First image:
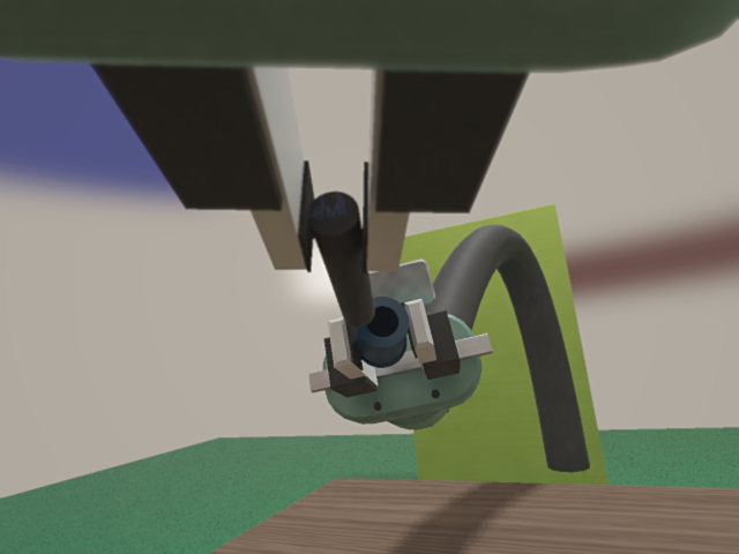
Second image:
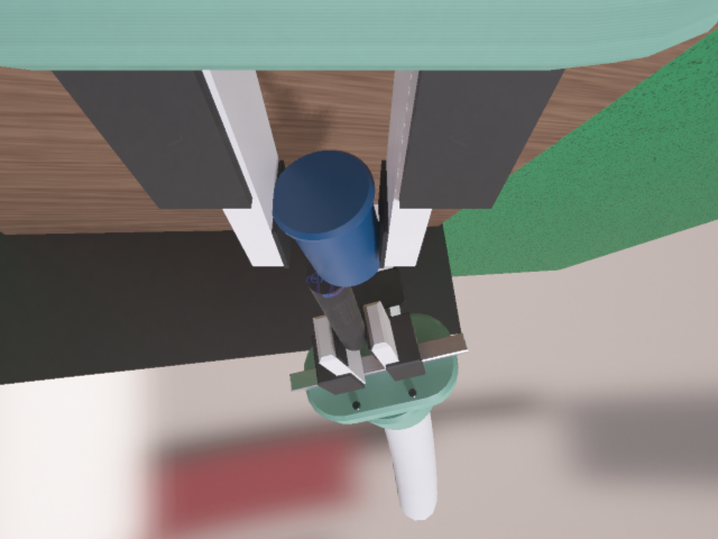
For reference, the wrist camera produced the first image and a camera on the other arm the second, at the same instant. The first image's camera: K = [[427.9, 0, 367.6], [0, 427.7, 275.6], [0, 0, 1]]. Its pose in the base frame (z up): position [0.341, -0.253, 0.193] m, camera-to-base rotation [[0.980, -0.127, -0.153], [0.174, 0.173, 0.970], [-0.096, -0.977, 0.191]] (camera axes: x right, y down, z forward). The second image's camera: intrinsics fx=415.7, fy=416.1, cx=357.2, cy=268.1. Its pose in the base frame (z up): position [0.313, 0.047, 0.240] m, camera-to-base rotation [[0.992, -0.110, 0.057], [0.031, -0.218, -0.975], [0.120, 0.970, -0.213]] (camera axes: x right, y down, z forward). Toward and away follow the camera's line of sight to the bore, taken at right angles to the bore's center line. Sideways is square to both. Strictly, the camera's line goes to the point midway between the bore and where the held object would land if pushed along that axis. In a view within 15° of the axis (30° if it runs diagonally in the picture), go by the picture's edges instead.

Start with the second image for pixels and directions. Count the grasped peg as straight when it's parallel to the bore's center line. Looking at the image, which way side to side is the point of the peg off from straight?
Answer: Right
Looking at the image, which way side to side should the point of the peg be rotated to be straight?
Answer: Left
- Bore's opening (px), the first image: (382, 321)
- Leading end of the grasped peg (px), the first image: (358, 311)
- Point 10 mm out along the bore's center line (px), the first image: (383, 313)
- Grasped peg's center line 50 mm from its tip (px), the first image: (343, 253)
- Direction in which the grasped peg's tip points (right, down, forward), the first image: [0.07, 0.42, 0.91]
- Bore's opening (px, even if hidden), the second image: (348, 252)
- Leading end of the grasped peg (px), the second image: (325, 275)
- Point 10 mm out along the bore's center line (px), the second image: (354, 266)
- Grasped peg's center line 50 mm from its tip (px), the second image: (347, 323)
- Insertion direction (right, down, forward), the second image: [-0.18, -0.41, -0.89]
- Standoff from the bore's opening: 10 mm
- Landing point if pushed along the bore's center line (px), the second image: (317, 262)
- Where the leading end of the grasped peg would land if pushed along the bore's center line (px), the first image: (359, 319)
